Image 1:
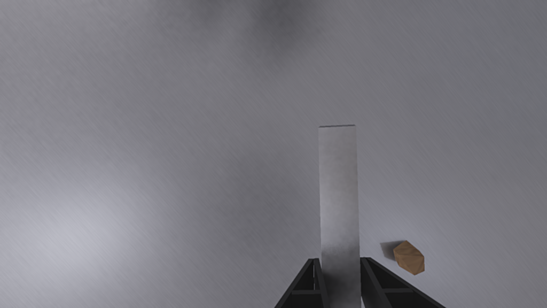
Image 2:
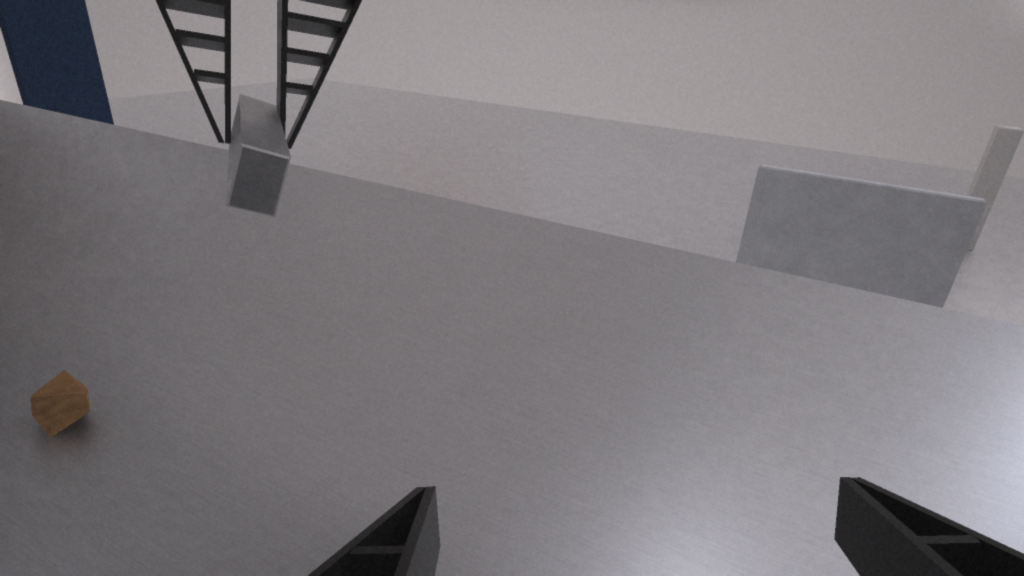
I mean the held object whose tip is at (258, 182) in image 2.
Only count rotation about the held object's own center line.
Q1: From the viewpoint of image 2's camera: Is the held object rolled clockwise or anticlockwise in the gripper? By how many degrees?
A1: 11.4 degrees clockwise
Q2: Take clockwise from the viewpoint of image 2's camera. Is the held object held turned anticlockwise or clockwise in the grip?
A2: Clockwise
